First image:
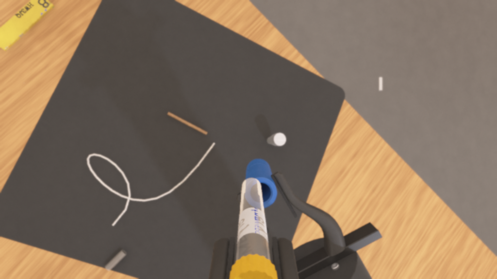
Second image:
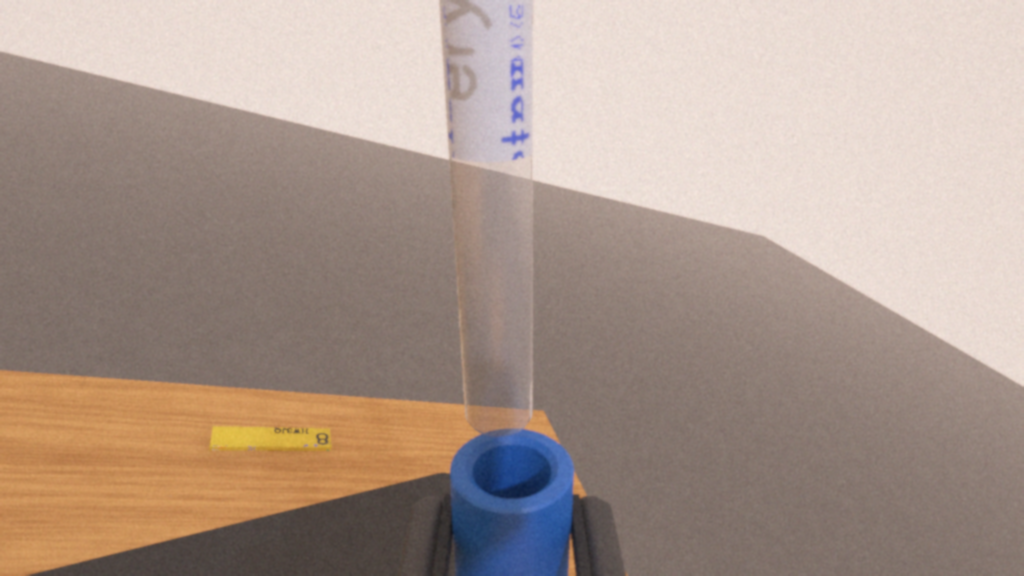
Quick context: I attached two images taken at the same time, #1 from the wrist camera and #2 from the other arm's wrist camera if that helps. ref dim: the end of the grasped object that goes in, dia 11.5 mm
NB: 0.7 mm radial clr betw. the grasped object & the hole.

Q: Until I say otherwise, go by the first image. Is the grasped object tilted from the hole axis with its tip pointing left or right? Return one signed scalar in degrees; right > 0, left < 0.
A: 0

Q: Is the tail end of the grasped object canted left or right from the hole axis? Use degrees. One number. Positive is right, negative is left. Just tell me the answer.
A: 0

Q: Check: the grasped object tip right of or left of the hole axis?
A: Left

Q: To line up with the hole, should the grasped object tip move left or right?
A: Right

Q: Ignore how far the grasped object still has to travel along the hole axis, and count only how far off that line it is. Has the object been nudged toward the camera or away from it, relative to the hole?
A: Toward it

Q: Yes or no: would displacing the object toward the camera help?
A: No

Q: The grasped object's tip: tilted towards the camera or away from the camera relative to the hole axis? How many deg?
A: Towards, 3°

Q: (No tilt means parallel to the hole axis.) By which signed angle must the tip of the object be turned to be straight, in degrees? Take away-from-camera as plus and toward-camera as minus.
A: +3°

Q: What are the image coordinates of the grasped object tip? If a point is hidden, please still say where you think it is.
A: (251, 186)

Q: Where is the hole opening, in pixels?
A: (260, 193)

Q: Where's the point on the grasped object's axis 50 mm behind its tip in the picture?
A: (252, 224)

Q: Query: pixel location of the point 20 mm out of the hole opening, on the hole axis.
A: (261, 204)

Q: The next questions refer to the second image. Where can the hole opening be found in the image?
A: (511, 465)

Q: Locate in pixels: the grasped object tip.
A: (499, 416)

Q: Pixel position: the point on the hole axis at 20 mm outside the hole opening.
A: (511, 357)

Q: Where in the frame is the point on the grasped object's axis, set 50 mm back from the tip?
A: (489, 116)

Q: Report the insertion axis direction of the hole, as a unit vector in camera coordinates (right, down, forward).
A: [0.00, 0.92, 0.40]

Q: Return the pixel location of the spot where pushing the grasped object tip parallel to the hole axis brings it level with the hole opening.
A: (499, 435)

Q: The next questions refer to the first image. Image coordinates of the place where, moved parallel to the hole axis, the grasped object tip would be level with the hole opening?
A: (251, 184)
